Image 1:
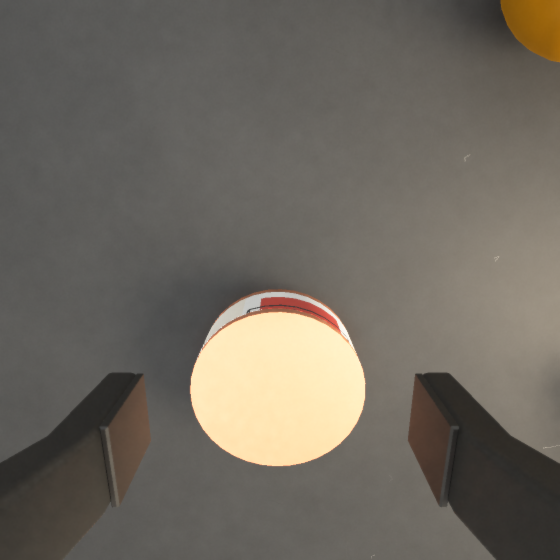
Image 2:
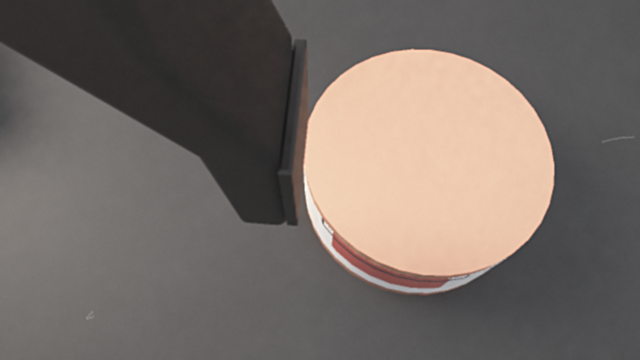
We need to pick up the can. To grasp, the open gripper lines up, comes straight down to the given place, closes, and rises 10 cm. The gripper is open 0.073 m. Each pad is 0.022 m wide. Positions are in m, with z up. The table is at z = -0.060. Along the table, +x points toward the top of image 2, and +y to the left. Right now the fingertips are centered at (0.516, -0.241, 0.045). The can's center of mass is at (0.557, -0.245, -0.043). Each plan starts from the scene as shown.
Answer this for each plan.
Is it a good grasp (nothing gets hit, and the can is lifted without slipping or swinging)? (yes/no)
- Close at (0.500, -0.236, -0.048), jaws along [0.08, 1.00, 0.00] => no
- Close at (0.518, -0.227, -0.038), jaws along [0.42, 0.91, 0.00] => no
